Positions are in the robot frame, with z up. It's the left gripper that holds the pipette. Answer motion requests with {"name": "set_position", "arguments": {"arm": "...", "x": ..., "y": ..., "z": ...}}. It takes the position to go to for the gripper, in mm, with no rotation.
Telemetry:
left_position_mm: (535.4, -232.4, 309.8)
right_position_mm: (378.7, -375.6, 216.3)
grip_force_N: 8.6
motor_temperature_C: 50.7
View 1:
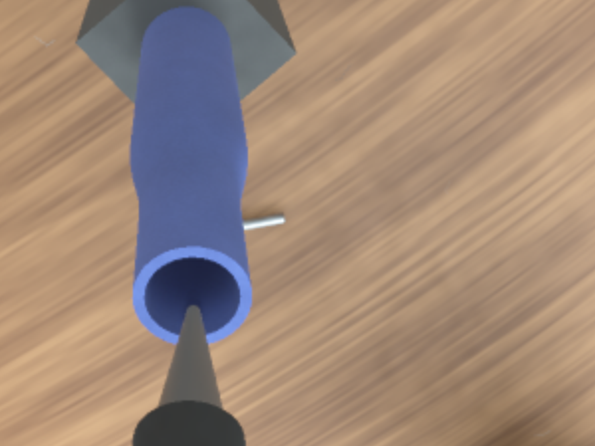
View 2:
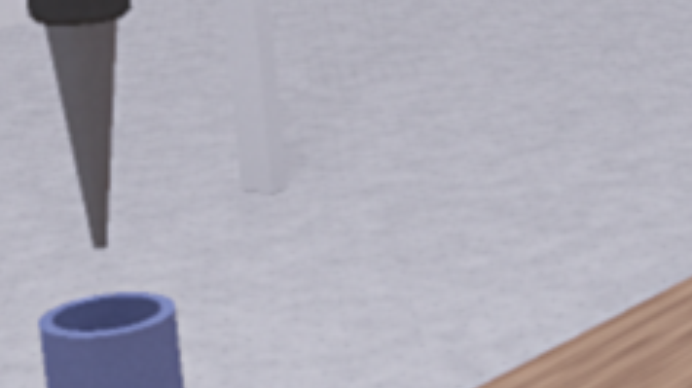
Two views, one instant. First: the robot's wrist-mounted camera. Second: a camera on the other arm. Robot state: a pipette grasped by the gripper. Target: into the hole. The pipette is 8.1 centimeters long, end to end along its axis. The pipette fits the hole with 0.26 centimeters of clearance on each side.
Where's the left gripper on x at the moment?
535.4 mm
